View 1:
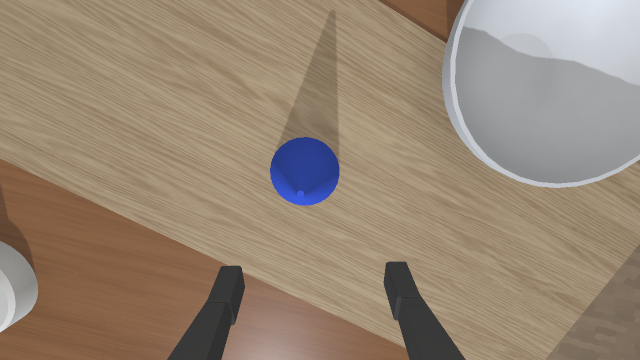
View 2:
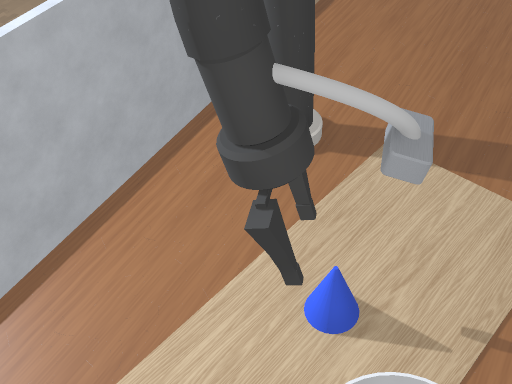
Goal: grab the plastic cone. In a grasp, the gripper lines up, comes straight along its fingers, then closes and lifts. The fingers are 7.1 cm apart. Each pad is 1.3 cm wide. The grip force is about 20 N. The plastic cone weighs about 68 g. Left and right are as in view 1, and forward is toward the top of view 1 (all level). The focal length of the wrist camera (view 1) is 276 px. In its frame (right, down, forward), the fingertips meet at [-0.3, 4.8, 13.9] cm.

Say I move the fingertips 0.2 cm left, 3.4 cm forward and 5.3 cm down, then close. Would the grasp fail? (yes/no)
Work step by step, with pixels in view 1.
Open fingertips: [257, 187] and [364, 184]
Their height above the table: 5.5 cm
Way in: clear.
The fingers overlap it by 2.0 cm from their tips.
Width at the pads: 1.8 cm
Once gripped, the pads press on it about 20° from head-on.
Weight: about 68 g
Center of mass: [304, 176]
The pads can hold that.
Answer: no
